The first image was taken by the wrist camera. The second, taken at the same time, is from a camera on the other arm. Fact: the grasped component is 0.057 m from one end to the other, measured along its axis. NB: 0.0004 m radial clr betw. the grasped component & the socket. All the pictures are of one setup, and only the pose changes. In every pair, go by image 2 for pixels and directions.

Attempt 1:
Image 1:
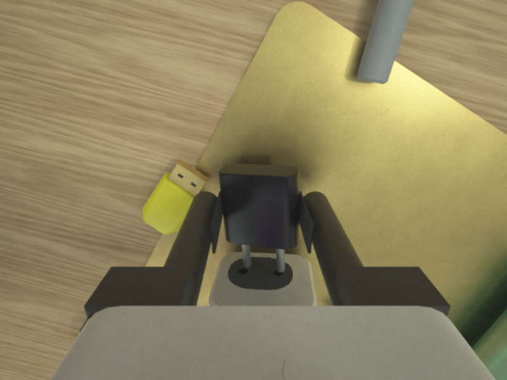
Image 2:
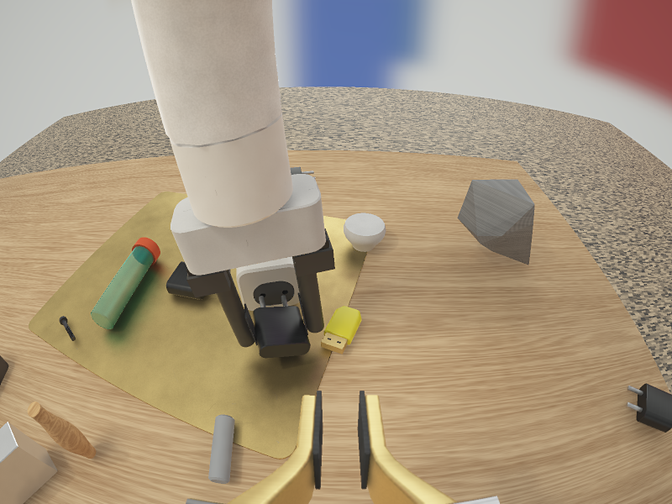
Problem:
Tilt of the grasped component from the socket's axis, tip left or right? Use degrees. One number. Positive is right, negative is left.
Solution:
-4
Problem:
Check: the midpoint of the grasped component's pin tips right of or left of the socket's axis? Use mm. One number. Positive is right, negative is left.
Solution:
-1.8
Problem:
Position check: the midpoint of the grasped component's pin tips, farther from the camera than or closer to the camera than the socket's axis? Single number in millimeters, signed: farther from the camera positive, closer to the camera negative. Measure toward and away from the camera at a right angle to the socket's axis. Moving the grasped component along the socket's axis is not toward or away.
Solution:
2.5
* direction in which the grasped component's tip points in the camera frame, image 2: [-0.29, -0.62, 0.73]

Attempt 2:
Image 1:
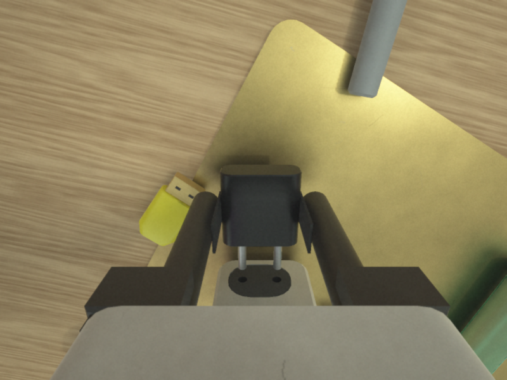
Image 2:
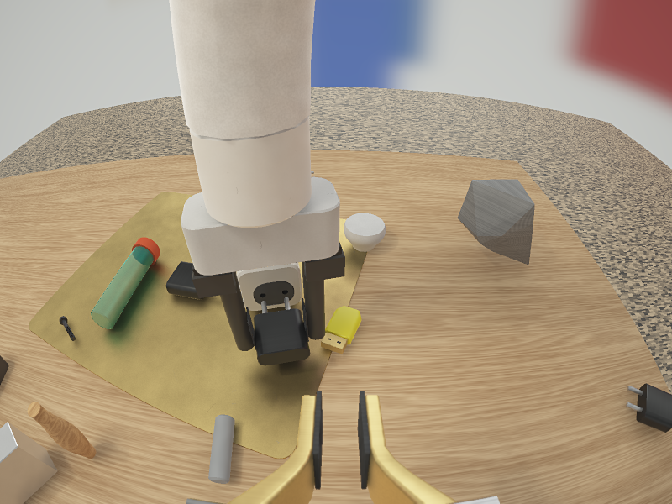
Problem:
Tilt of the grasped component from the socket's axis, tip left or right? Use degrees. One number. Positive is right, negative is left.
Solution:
0
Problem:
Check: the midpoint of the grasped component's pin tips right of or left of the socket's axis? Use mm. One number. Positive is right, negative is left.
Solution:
0.0
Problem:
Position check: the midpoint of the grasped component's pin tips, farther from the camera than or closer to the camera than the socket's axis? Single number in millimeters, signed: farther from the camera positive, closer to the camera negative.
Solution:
0.0
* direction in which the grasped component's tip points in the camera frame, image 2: [-0.23, -0.63, 0.74]

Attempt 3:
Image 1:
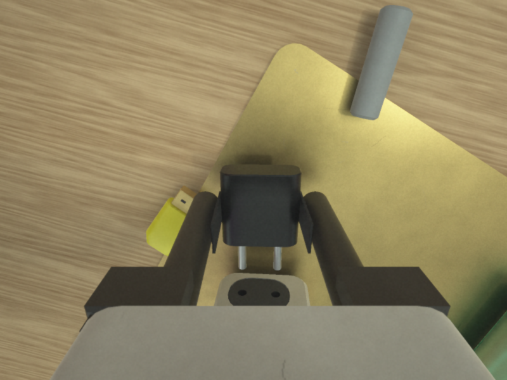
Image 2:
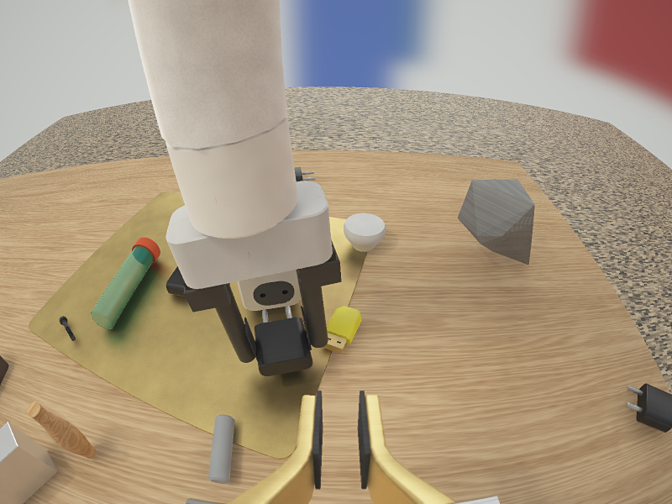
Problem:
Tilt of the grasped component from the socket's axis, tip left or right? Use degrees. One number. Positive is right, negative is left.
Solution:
0
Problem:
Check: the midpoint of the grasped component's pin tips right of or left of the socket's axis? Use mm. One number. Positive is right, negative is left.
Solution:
-0.2
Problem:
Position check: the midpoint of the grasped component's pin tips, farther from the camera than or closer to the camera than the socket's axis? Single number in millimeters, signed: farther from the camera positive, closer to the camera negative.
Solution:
0.0
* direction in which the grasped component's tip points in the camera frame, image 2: [-0.24, -0.61, 0.75]

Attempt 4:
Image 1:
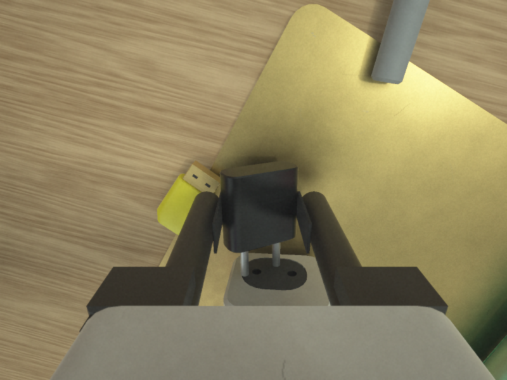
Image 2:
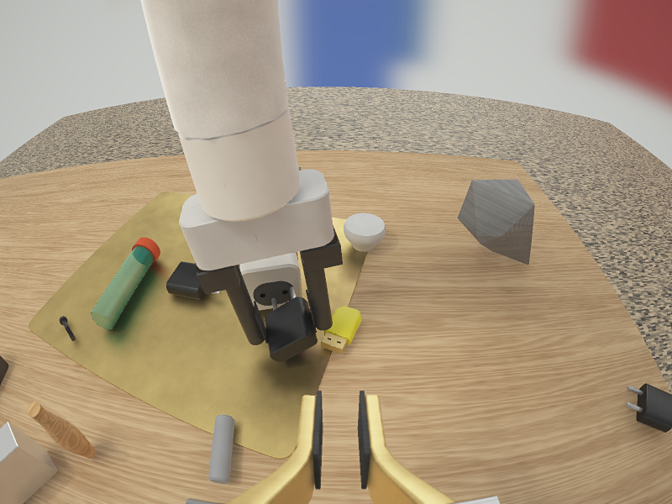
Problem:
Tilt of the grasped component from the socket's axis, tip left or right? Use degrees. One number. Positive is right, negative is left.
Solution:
-1
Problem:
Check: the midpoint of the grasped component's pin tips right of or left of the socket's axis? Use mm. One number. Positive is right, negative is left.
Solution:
7.3
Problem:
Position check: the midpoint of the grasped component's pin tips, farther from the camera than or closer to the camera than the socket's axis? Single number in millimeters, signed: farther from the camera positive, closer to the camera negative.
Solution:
0.1
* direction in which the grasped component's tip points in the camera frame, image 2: [-0.24, -0.65, 0.72]
